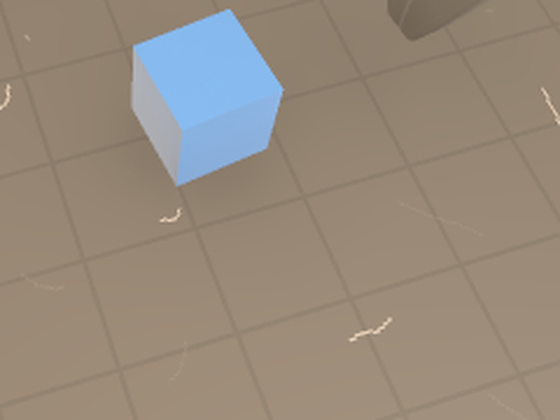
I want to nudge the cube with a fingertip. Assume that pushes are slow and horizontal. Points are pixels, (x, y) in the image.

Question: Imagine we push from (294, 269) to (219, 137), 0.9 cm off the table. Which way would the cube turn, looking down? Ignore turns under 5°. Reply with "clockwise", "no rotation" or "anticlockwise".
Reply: no rotation
